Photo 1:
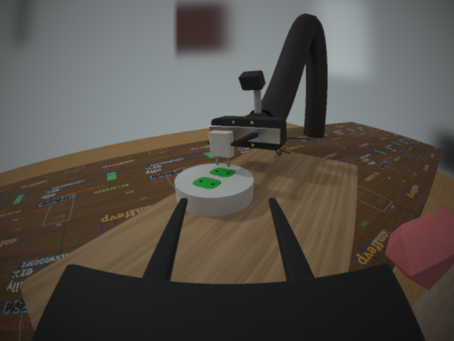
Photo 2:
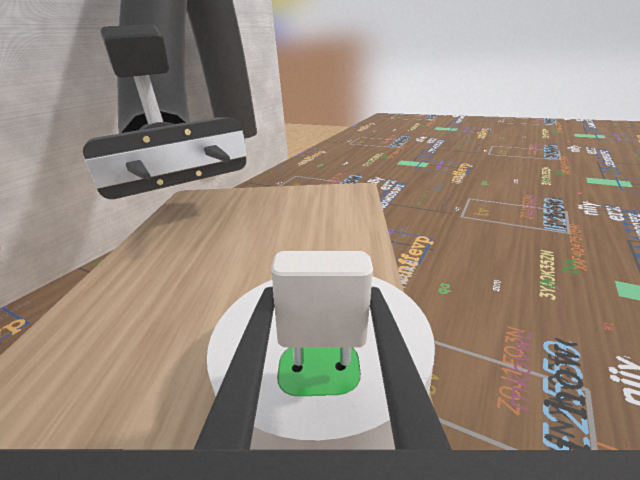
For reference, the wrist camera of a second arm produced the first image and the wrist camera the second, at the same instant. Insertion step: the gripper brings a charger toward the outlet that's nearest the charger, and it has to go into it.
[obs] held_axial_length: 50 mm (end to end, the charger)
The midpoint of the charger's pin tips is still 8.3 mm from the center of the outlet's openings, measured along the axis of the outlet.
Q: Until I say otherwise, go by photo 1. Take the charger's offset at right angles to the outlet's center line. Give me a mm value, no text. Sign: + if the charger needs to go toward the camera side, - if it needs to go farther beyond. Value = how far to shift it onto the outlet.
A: 4.8

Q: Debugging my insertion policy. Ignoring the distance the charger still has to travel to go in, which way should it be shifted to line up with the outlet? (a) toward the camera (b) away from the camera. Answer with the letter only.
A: a

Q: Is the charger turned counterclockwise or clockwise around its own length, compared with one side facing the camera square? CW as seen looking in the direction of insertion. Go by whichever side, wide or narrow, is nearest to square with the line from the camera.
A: Clockwise

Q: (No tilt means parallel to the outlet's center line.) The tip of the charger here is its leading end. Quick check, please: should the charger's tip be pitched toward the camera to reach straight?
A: No

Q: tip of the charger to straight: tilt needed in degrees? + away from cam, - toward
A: +2°

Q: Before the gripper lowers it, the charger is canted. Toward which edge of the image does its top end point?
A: Left

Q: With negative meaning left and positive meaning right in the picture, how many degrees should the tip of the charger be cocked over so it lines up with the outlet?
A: -3°
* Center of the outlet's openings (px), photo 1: (222, 172)
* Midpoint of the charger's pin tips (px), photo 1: (223, 165)
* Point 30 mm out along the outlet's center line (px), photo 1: (222, 152)
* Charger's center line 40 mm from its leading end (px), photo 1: (221, 138)
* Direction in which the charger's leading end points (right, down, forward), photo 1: [0.06, 0.93, 0.36]
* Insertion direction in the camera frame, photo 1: [0.01, 0.92, 0.39]
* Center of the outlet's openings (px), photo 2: (318, 367)
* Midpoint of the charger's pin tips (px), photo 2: (321, 361)
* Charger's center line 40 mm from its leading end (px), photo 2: (322, 283)
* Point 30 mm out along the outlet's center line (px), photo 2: (314, 314)
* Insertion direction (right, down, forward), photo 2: [0.06, 0.87, 0.49]
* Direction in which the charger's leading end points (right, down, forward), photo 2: [0.00, 0.87, 0.49]
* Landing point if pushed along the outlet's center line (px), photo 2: (323, 375)
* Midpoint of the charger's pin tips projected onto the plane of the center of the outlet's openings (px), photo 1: (223, 170)

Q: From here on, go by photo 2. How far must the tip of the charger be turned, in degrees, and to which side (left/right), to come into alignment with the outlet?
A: 3 degrees, right
